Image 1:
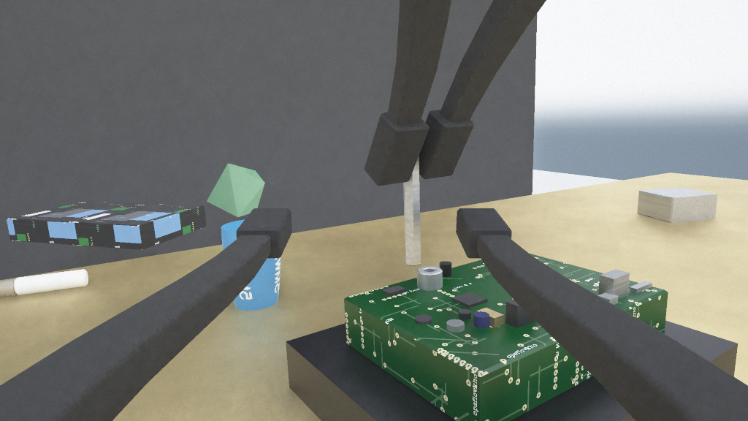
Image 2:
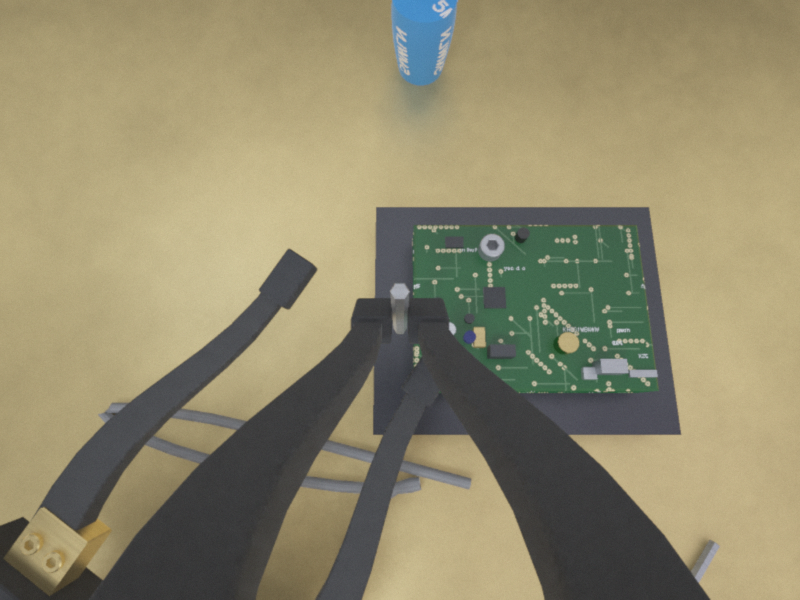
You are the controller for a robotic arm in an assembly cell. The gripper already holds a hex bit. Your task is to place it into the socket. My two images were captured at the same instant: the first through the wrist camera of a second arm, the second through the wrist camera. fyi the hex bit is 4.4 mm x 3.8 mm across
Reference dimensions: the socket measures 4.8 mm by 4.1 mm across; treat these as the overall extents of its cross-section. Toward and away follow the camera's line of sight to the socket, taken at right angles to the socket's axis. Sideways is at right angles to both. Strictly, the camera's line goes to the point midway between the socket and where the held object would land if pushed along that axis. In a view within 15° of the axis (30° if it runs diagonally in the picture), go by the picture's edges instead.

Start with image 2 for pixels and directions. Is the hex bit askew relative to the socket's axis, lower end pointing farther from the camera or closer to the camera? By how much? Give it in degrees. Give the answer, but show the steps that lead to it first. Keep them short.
If it were straight, the hex bit would be seen about 11° from end-on
It's seen about 10° from end-on
Its back end leans 11 - 10 = 1° closer to the camera, so its lower end points farther from the camera
=> 1° farther
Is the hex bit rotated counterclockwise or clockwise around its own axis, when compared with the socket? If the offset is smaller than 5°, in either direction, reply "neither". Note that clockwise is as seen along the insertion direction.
neither
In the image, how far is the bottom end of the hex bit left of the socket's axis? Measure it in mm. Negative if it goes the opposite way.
+20.2
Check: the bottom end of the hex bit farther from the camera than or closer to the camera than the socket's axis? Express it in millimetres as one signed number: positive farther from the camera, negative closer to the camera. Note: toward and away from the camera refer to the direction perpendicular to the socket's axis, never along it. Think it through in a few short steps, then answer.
Image 2: lower end at (400, 328), socket at (492, 244)
Image 1: lower end at (413, 263), socket at (429, 269)
Let g be the gap along the axis, d the offset away from image 2's camera, and s the offset to the right in image 2
s ≈ -20.2 mm
In image 2 it looks -37.6 mm out along the axis: 0.4 g + 0.91 d + 0.13 s = -37.6
In image 1 it looks 1.6 mm out along the axis: 0.95 g + 0.3 d + 0.1 s = 1.6
Solving: g = 18.5 mm, d = -46.6 mm
=> -46.6
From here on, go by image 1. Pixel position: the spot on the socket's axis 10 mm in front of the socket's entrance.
(429, 243)
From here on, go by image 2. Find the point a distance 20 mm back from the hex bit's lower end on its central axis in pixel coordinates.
(400, 315)
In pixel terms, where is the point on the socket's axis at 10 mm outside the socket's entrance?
(498, 234)
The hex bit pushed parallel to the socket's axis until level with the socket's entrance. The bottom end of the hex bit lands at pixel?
(400, 337)
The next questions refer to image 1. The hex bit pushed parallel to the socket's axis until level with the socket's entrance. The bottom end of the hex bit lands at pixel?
(414, 330)
